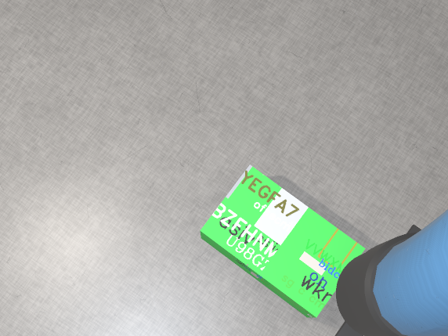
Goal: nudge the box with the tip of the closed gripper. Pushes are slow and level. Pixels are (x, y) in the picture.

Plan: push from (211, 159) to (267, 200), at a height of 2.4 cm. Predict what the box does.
It slides, and turns clockwise by about 5° (seen from above).

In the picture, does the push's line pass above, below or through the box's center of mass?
Above it

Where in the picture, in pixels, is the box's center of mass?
(279, 243)

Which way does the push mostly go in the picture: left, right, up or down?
right
